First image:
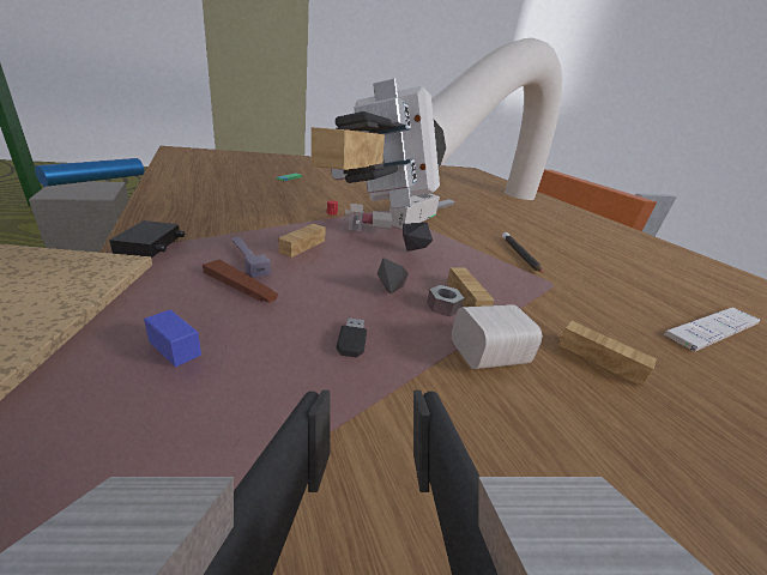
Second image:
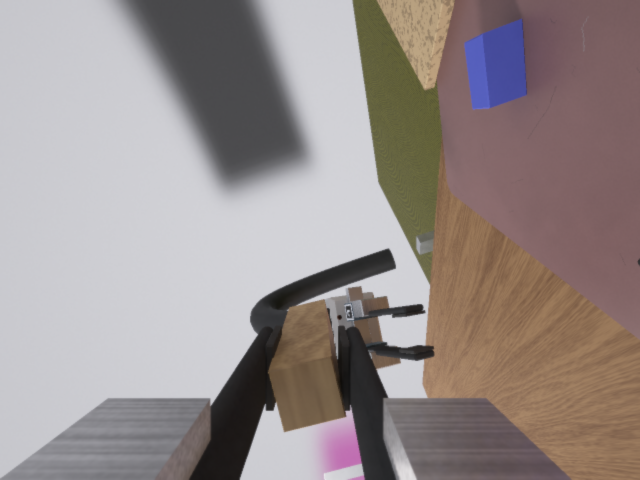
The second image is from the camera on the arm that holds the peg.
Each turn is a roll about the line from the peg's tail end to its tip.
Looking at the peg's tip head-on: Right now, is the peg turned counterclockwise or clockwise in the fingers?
clockwise
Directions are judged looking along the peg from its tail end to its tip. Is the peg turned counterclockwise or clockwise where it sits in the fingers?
counterclockwise
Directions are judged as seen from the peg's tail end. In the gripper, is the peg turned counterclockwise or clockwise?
counterclockwise
